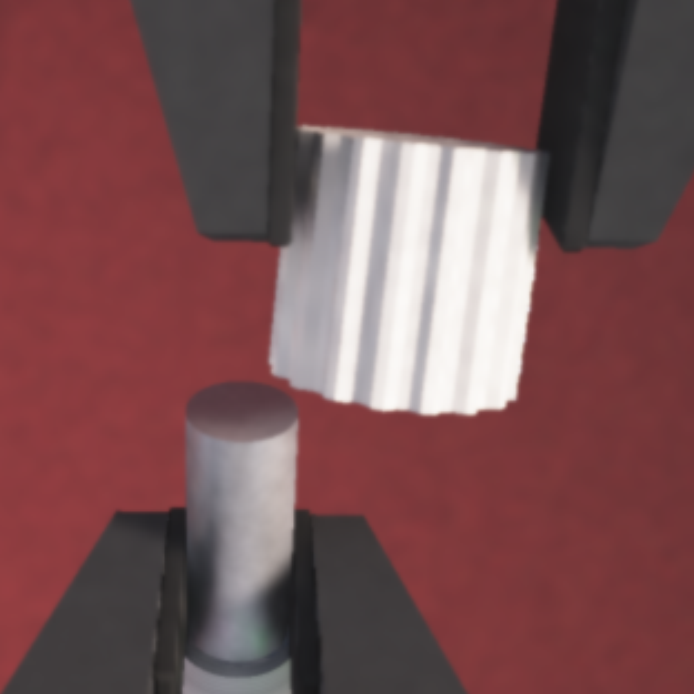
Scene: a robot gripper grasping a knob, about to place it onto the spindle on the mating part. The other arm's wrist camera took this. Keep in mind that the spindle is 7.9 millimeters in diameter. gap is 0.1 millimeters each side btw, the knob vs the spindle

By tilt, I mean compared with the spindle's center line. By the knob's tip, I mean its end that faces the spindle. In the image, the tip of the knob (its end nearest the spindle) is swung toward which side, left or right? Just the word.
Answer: left
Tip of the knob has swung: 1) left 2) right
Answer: 1
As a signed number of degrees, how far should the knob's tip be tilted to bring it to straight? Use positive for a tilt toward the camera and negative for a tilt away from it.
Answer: -17°
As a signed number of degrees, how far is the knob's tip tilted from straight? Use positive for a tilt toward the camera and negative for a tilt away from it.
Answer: +17°
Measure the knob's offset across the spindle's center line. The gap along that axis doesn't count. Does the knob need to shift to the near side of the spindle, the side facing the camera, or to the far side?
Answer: far
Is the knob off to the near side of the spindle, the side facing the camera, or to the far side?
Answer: near
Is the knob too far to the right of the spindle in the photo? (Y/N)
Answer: Y
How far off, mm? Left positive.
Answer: -9.8 mm
